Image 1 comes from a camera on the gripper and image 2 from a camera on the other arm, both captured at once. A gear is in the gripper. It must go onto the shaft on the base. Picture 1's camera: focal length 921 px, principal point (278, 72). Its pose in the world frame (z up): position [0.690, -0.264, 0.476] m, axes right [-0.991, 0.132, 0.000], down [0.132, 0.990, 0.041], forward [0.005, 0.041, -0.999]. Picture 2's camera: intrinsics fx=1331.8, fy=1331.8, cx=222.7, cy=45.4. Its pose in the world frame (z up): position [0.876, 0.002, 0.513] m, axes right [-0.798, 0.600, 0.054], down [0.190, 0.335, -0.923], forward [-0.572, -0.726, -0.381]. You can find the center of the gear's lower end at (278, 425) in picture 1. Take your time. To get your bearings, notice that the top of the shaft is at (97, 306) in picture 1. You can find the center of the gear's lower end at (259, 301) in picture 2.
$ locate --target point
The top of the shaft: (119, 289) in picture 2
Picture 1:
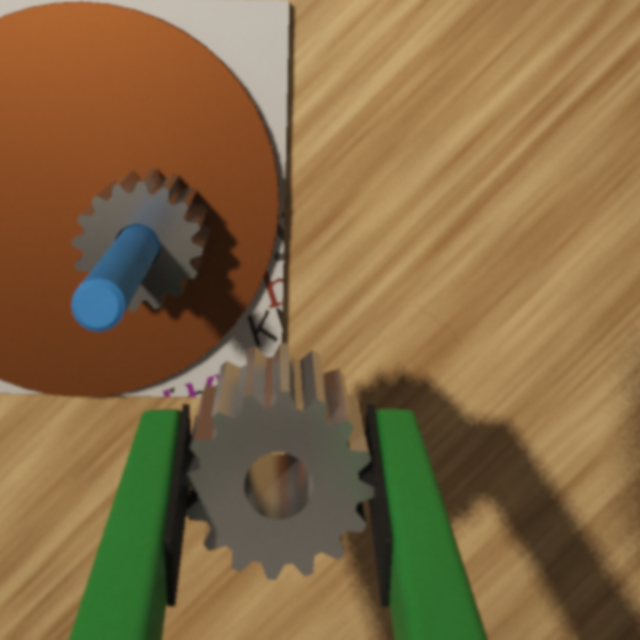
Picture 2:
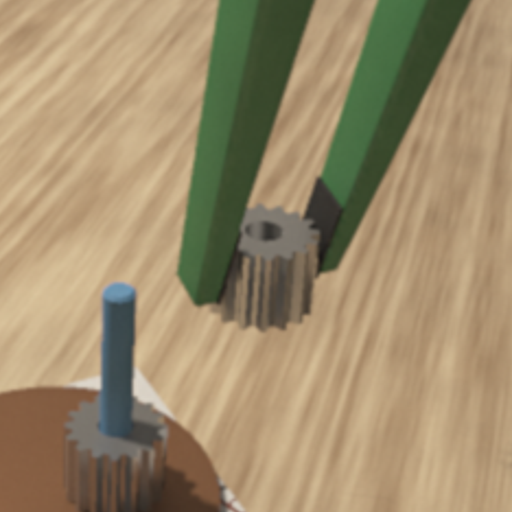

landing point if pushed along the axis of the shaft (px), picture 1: (278, 424)
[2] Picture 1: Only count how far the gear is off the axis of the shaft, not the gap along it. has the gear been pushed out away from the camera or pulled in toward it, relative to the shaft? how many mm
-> pushed out away from the camera, 11 mm
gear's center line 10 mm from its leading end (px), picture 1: (278, 454)
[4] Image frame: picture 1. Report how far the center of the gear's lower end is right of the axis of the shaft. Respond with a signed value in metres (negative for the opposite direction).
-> 0.032
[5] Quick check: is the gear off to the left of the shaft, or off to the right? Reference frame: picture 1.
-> It's off to the right.
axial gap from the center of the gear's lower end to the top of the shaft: 0.000 m
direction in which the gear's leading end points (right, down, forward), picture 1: [0.00, -0.04, 1.00]
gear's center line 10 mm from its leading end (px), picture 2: (261, 265)
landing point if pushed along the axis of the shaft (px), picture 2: (258, 301)
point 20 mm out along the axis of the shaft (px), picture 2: (121, 216)
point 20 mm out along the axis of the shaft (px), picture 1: (67, 351)
